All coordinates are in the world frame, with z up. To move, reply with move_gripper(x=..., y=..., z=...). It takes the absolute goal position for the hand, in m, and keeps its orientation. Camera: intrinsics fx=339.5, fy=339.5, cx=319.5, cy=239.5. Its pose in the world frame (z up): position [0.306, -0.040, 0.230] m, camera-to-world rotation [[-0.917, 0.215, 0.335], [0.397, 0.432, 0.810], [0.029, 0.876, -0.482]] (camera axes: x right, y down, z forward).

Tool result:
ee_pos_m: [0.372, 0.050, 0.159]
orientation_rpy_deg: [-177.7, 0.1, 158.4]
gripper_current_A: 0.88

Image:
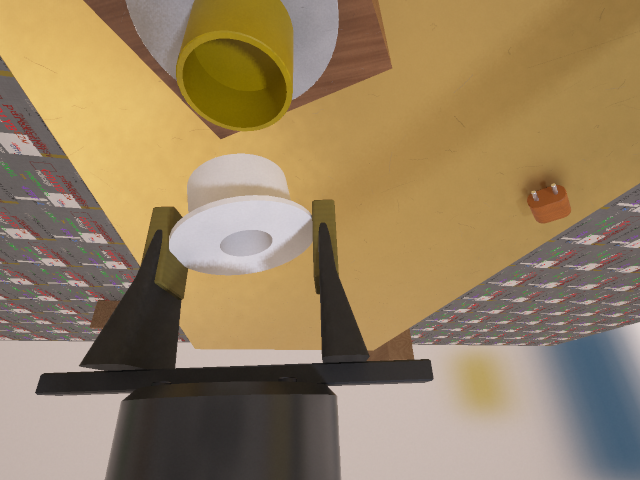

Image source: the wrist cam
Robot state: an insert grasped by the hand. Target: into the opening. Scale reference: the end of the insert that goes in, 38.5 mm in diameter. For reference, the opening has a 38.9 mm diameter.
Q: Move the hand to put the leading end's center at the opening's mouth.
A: move_gripper(x=0.362, y=0.030, z=0.129)
